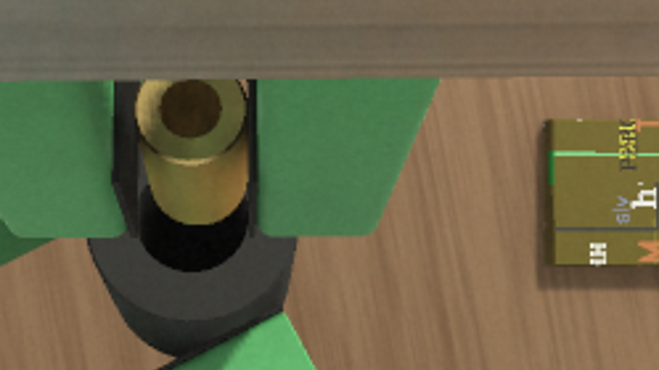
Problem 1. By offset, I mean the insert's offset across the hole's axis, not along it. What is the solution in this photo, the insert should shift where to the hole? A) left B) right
A
